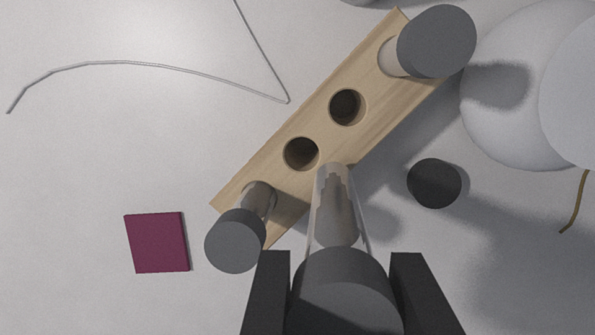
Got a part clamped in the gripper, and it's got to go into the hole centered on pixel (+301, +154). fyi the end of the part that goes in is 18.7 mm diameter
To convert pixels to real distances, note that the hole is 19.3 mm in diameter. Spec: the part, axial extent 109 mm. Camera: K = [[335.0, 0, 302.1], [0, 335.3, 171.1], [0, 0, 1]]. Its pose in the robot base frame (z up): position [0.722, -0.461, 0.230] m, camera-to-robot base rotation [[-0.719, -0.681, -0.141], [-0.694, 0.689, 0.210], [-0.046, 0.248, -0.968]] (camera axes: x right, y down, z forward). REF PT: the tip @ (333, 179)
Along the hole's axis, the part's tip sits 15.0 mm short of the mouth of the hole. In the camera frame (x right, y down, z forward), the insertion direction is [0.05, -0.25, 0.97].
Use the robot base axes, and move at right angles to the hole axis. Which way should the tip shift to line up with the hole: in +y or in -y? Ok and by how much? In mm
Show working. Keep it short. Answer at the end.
Move right ≈ -16.6 mm, along [-0.72, -0.69, 0.00]
Move down in the image ≈ -9.3 mm, along [-0.69, 0.72, 0.00]
y: -16.6 × -0.69 + -9.3 × 0.72 = 4.8 mm
Answer: 4.8 mm +y
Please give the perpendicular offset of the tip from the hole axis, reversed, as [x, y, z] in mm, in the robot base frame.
[18.5, 4.8, 0.0]
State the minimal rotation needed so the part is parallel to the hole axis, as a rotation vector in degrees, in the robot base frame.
[1, -1, 0]
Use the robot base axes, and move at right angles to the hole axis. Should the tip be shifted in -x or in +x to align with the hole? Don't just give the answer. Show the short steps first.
Move right ≈ -16.6 mm, along [-0.72, -0.69, 0.00]
Move down in the image ≈ -9.3 mm, along [-0.69, 0.72, 0.00]
x: -16.6 × -0.72 + -9.3 × -0.69 = 18.4 mm
Answer: +x
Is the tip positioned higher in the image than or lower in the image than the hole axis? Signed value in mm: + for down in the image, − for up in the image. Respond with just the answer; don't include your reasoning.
9.3
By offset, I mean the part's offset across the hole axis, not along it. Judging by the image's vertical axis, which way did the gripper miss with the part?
Down
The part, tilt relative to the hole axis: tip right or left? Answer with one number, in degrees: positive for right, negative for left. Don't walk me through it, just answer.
1
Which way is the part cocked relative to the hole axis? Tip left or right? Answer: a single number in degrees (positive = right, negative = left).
1
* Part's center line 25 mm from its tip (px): (334, 195)
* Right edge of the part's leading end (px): (350, 179)
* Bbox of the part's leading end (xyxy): [316, 163, 350, 195]
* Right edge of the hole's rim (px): (319, 155)
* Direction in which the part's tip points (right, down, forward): [0.07, -0.25, 0.97]
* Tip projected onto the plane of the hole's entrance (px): (332, 171)
